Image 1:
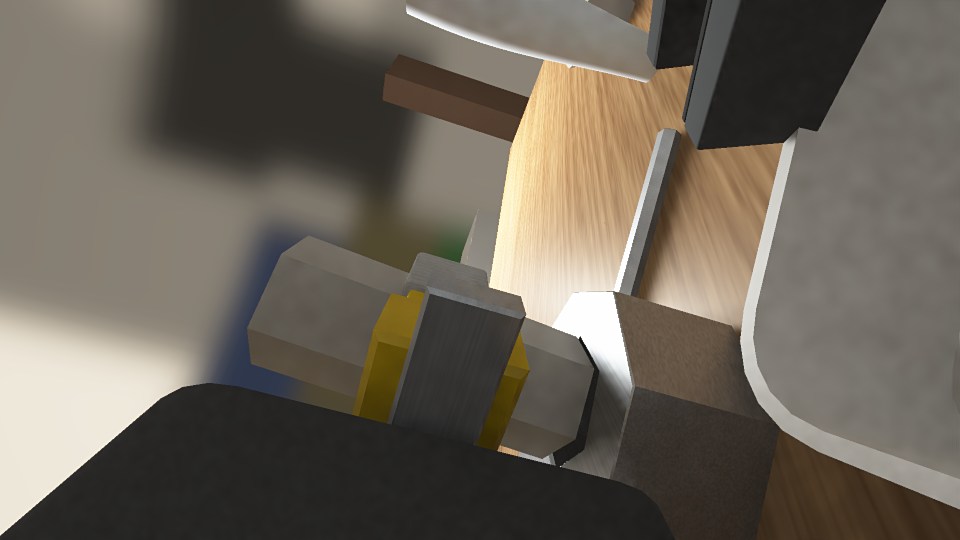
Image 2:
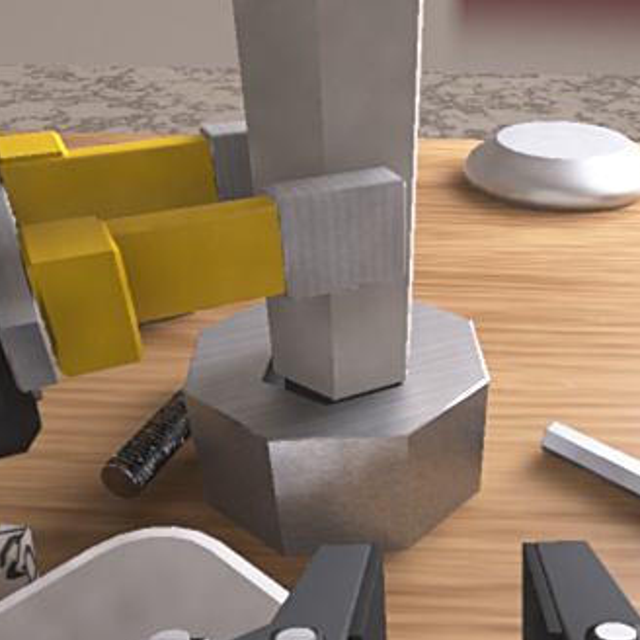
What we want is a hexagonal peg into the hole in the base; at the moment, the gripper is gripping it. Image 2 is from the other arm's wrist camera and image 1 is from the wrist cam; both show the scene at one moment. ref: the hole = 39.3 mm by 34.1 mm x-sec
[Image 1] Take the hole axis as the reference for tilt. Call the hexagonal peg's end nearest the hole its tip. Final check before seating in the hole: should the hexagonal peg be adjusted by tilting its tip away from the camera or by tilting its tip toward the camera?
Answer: It should be adjusted by tilting its tip 4° toward the camera.

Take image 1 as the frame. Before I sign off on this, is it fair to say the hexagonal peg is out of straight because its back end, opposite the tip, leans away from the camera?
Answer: No

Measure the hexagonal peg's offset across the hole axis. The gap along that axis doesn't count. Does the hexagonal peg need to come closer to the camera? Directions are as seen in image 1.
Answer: Yes.

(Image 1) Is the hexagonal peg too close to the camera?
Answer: No.

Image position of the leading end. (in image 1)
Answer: (559, 395)

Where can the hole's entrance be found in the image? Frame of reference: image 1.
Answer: (567, 401)

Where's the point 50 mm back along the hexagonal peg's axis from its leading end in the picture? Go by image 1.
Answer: (408, 342)

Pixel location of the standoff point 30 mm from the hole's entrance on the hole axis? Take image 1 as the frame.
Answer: (473, 376)

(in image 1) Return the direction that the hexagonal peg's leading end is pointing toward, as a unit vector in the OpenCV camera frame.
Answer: [0.92, 0.36, 0.14]

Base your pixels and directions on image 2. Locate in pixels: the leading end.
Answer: (344, 354)

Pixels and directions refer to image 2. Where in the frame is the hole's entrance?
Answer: (337, 362)

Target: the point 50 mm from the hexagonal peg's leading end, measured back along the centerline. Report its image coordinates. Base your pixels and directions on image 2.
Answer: (338, 165)

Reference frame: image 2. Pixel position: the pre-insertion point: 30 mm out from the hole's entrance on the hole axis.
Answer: (330, 253)

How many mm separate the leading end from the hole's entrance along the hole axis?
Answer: 1.9 mm

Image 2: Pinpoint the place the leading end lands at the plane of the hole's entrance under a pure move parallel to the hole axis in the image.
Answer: (344, 360)

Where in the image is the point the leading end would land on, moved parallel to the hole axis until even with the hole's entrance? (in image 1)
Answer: (565, 397)

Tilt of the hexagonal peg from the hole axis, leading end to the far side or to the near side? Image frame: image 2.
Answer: Far side

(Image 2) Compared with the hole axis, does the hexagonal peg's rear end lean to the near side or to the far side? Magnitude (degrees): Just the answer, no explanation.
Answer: Near side, 5 deg
